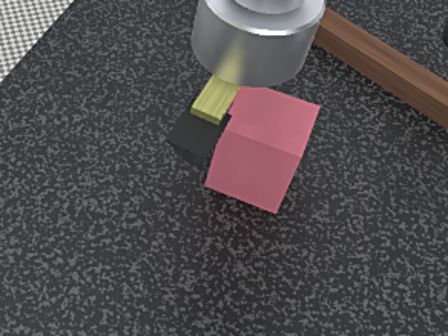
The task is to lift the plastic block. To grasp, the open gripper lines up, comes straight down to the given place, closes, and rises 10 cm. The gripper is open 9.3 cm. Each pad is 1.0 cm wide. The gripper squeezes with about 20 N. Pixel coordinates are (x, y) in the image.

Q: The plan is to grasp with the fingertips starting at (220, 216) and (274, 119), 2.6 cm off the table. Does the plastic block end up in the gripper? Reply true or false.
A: true
